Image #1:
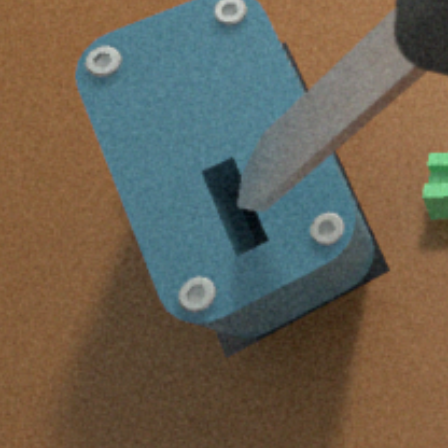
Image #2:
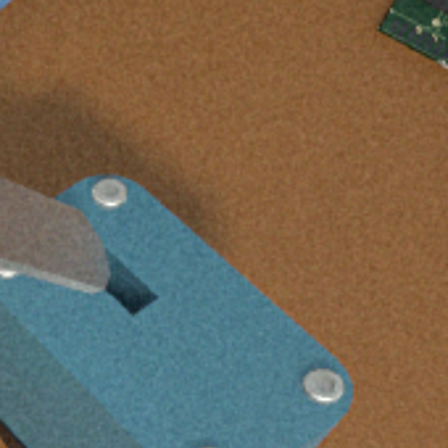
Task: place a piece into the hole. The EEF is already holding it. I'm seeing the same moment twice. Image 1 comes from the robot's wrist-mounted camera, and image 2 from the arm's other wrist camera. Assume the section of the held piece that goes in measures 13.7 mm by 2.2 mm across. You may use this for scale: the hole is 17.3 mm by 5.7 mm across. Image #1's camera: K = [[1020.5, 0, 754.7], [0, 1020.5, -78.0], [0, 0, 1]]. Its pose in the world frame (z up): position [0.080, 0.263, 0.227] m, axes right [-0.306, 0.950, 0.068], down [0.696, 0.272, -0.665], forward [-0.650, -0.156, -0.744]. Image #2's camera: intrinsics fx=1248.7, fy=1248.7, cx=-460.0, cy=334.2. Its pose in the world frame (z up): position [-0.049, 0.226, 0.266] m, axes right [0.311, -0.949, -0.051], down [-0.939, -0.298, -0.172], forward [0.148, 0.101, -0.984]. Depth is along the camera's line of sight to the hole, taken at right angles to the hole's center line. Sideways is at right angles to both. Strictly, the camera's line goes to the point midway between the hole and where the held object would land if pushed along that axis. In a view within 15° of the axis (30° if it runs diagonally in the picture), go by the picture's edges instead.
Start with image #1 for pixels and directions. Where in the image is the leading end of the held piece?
[242, 191]
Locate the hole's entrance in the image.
[234, 205]
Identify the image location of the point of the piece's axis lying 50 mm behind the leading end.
[384, 62]
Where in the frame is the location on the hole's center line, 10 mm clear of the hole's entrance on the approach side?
[223, 196]
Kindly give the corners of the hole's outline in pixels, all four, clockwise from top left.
[200, 171], [233, 156], [269, 240], [236, 257]
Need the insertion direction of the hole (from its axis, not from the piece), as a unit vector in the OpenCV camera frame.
[-0.25, 0.41, 0.88]
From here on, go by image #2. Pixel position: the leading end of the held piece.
[102, 258]
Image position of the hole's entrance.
[109, 272]
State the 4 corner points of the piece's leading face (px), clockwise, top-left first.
[94, 242], [101, 240], [111, 273], [104, 275]
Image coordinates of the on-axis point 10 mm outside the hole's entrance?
[119, 244]
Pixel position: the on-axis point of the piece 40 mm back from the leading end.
[9, 224]
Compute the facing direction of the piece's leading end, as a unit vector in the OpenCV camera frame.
[0.67, 0.08, 0.74]
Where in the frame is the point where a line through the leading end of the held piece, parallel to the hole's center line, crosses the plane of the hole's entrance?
[95, 280]
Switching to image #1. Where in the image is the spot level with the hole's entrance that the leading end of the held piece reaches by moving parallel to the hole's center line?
[251, 199]
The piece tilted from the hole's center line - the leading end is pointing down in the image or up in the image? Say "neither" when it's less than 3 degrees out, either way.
Down
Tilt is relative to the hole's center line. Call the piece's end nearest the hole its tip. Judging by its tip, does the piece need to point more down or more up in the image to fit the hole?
up
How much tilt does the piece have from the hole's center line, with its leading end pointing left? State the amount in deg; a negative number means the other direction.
30
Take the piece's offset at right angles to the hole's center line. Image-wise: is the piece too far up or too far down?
Too far up
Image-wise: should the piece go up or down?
Down
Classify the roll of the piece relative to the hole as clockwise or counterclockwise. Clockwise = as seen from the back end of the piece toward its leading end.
Clockwise
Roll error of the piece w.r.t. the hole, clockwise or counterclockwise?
Clockwise
